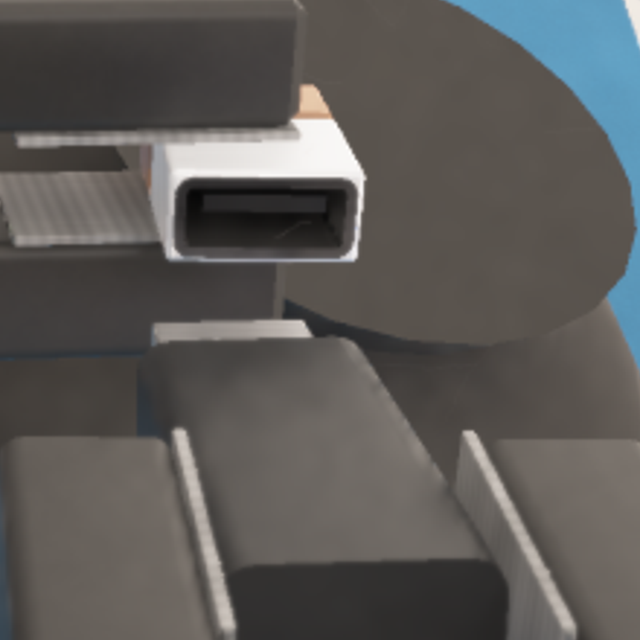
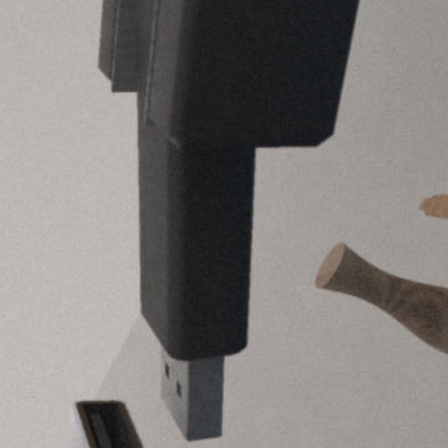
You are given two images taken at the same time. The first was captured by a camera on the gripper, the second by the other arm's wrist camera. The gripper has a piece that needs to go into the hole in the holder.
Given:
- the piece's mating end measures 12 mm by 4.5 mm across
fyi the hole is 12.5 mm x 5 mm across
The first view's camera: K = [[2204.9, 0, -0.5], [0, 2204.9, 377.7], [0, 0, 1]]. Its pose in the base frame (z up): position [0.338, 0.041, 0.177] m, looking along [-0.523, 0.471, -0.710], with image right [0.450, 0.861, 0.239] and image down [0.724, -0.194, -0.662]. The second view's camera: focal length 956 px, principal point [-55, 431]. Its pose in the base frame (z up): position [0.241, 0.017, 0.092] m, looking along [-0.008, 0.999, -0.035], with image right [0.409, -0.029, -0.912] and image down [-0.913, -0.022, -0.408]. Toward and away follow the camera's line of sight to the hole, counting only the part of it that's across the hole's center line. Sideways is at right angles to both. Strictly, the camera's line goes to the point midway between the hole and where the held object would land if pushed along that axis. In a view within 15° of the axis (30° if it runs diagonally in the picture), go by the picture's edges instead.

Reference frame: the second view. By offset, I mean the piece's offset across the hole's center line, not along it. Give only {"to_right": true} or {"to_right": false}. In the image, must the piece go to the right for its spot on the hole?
{"to_right": false}
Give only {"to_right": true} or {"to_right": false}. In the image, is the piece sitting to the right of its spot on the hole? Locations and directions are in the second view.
{"to_right": true}
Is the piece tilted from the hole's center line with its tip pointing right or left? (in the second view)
Right
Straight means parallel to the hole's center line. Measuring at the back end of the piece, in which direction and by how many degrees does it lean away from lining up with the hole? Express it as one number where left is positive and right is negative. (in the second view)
+6°
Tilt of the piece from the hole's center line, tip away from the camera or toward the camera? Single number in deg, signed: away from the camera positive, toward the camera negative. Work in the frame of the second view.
2
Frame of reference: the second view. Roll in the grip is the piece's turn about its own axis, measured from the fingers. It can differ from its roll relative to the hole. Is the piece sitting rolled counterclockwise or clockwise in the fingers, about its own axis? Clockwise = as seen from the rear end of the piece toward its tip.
Counterclockwise
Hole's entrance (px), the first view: [265, 218]
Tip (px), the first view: [226, 348]
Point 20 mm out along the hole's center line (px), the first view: [307, 320]
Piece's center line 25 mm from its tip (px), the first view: [278, 459]
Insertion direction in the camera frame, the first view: [-0.04, -0.42, 0.91]
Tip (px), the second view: [190, 417]
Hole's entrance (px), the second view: [108, 426]
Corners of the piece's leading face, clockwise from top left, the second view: [160, 397], [193, 393], [222, 438], [186, 443]
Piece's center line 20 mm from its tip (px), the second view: [192, 269]
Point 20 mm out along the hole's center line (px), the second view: [121, 282]
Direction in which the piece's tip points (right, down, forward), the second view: [0.12, 0.86, 0.49]
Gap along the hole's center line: 3 mm
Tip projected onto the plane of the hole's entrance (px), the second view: [187, 434]
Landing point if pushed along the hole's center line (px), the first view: [222, 334]
